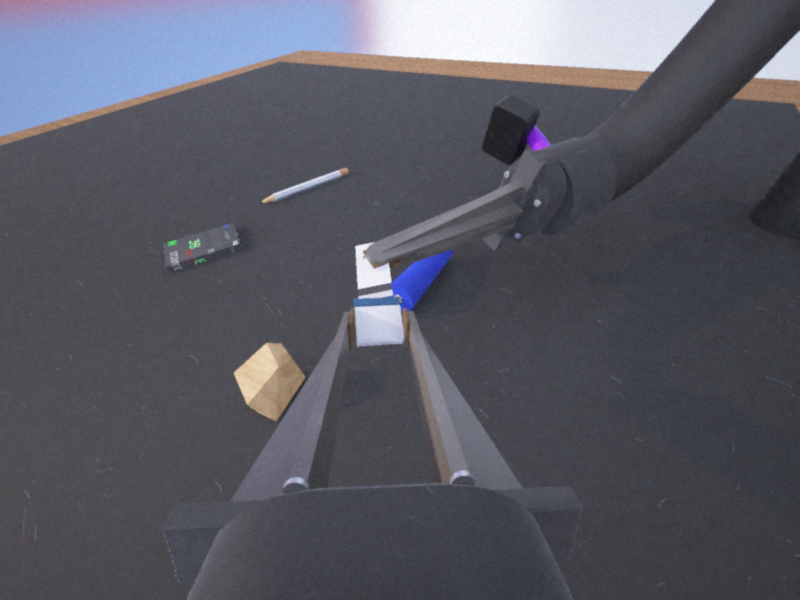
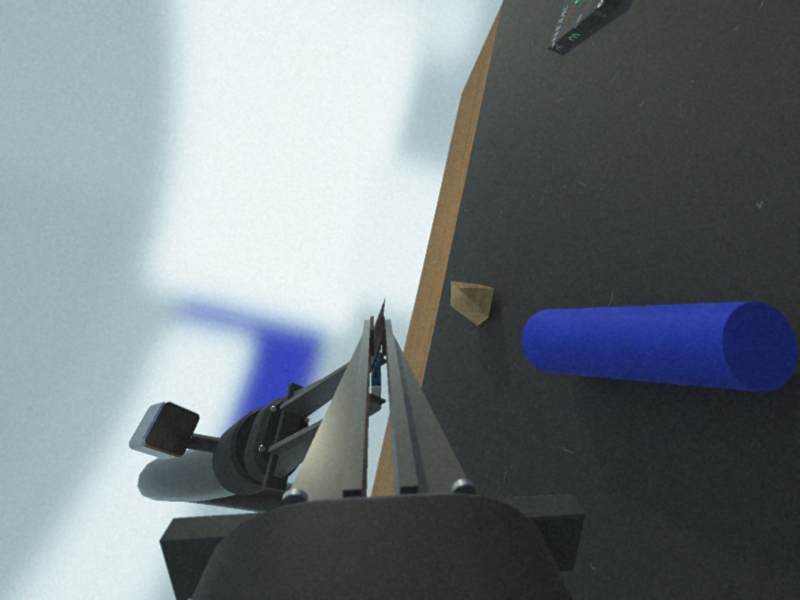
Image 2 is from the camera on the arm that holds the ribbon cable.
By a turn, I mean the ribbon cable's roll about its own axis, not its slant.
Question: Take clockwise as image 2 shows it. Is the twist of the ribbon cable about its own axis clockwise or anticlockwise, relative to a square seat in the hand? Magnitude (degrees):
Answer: Clockwise, 16°
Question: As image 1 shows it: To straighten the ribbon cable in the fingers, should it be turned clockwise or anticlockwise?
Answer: Clockwise
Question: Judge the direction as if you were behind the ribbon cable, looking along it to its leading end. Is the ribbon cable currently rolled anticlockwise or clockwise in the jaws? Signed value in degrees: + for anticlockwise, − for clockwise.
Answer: -16
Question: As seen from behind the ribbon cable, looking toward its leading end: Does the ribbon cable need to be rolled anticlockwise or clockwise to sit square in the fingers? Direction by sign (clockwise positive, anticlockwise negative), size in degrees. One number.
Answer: -16
